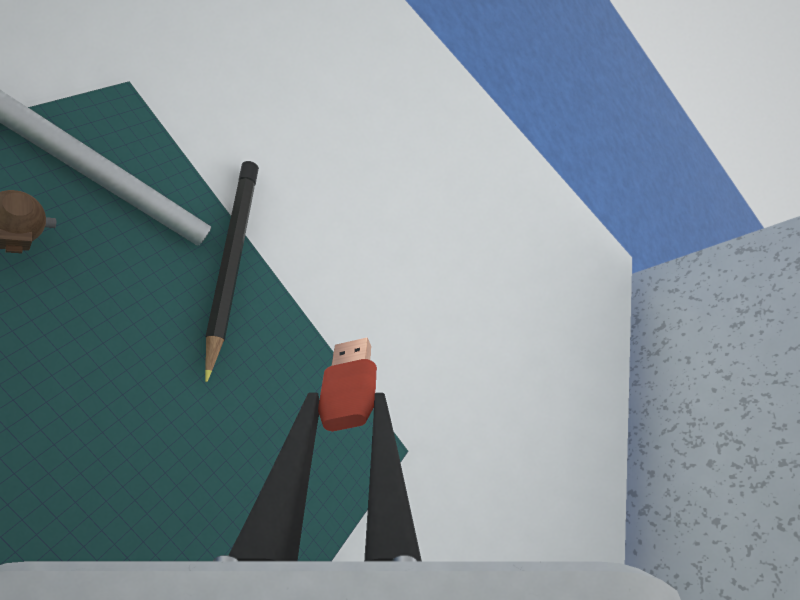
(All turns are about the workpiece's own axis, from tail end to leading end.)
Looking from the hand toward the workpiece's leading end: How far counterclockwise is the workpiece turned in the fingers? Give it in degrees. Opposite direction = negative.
16

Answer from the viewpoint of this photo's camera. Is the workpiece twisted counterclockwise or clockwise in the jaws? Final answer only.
counterclockwise

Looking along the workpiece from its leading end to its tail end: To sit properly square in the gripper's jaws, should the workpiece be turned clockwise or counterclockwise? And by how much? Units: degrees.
16° counterclockwise

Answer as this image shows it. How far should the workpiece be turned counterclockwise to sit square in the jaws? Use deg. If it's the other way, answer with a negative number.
-16
